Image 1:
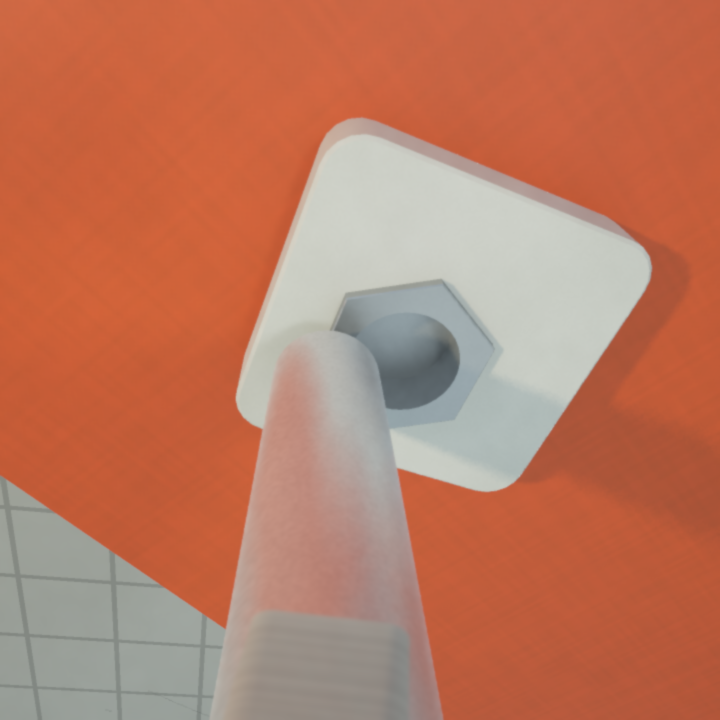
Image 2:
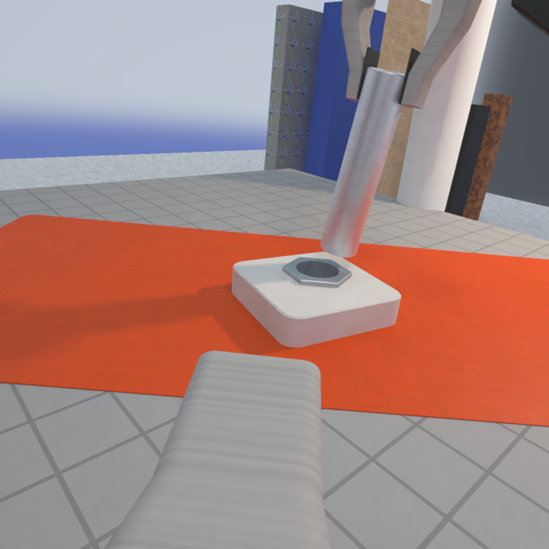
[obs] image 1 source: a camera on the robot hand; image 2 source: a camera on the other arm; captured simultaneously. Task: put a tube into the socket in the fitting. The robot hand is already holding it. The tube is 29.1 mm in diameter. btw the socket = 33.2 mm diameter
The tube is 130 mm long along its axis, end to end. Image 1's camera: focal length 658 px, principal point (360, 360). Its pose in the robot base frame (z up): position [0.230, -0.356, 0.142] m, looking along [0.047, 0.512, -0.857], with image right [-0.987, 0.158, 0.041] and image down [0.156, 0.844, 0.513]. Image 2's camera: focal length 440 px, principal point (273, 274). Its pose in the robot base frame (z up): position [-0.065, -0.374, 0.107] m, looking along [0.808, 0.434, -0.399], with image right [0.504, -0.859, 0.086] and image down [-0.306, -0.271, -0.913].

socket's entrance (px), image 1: (403, 363)
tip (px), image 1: (326, 380)
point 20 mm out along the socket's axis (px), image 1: (410, 402)
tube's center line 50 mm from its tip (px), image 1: (326, 482)
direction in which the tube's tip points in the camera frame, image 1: [-0.05, -0.39, 0.92]
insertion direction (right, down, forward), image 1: [-0.04, -0.51, 0.86]
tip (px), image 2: (338, 248)
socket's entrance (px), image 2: (317, 269)
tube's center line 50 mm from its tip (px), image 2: (355, 188)
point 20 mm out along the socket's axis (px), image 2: (320, 244)
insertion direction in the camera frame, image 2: [-0.09, 0.91, 0.40]
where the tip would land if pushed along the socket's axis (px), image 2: (335, 263)
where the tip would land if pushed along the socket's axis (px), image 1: (326, 357)
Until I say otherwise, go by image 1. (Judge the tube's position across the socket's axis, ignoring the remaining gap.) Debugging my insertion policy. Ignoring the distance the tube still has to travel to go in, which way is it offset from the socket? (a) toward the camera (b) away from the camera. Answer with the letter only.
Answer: a
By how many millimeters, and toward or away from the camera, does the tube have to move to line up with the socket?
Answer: 4.4 mm away from the camera.
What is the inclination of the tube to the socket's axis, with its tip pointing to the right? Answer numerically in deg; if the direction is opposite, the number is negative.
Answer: -1
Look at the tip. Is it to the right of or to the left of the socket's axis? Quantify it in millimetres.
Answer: left, 22.2 mm
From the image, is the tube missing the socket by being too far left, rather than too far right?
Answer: Yes
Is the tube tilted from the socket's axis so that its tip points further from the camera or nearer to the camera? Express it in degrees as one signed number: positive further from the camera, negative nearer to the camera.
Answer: 8
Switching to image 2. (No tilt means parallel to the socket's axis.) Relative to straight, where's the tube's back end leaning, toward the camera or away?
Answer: It's leaning toward the camera.
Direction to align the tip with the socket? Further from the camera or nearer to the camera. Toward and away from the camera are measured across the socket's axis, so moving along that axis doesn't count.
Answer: nearer
